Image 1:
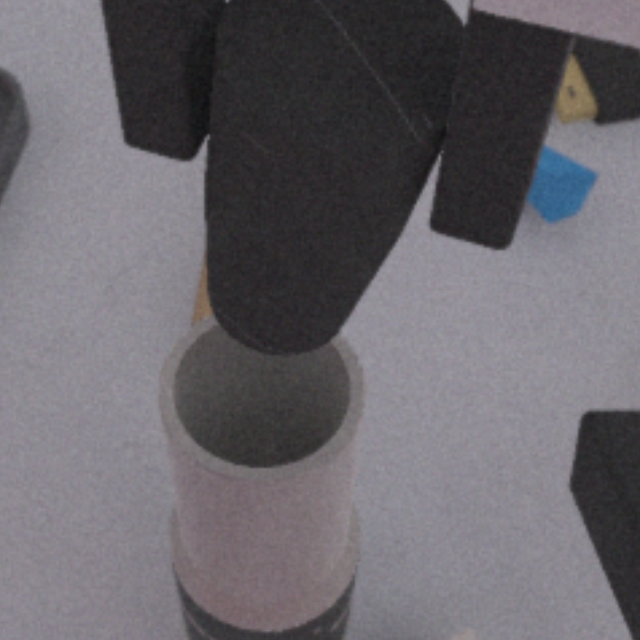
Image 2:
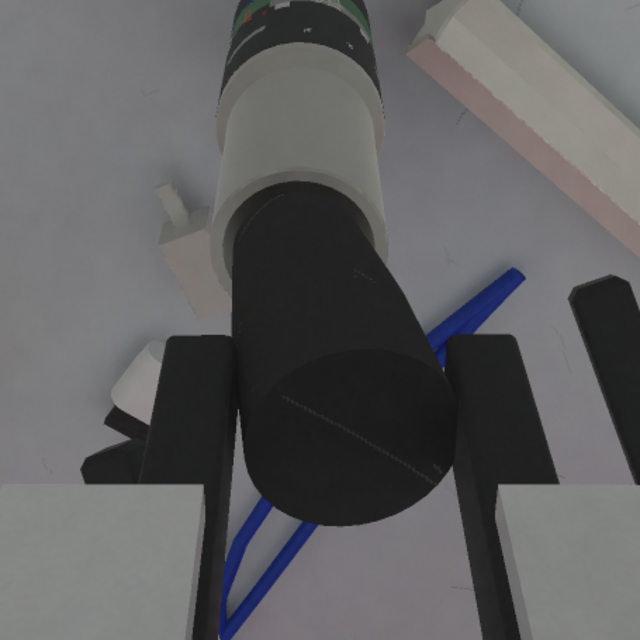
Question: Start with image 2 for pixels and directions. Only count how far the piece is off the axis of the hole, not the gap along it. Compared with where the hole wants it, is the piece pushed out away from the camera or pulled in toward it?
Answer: Pulled in
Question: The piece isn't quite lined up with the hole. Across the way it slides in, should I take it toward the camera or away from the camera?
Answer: away
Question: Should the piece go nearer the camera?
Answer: No
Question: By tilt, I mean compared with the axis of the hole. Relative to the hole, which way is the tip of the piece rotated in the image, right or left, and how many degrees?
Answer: Left, 8.5 degrees
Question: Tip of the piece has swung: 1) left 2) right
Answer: 1
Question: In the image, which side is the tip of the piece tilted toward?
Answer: Left
